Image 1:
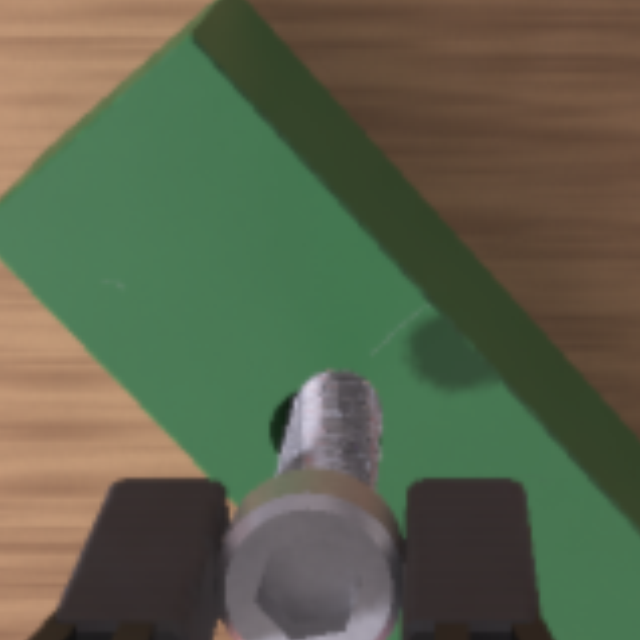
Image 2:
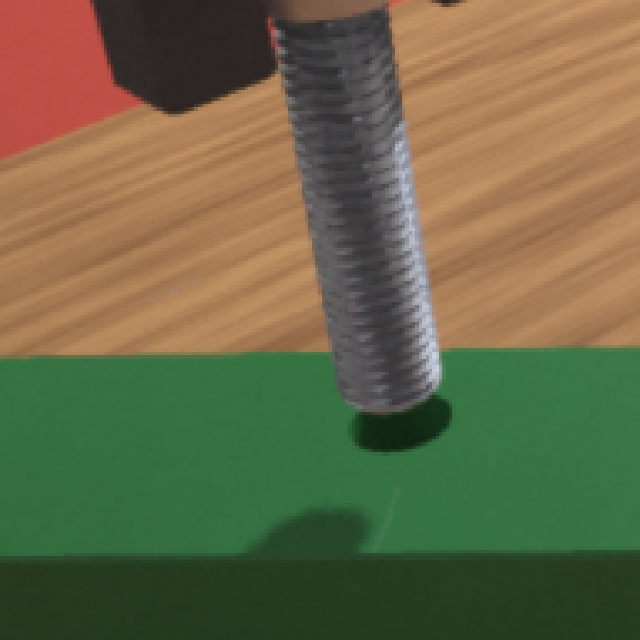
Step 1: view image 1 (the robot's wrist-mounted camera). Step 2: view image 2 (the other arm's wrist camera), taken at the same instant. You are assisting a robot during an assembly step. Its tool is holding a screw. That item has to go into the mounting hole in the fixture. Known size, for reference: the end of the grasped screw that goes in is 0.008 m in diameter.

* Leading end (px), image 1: (338, 411)
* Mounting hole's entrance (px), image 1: (314, 431)
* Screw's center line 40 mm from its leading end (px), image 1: (310, 581)
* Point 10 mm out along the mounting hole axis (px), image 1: (306, 475)
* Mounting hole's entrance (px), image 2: (400, 421)
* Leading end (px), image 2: (390, 382)
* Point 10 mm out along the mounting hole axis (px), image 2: (378, 319)
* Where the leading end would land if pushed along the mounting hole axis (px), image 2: (407, 461)
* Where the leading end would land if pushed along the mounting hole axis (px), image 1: (342, 380)
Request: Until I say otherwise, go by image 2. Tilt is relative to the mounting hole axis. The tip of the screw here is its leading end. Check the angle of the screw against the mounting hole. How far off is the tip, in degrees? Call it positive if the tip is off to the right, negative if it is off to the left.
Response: -2°
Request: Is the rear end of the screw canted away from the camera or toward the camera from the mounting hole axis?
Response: Toward
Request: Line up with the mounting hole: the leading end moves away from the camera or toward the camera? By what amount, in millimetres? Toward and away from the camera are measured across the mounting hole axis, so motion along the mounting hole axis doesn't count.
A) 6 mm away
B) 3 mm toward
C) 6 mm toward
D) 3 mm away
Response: A
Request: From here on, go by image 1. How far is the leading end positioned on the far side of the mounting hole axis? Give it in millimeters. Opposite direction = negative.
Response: -5
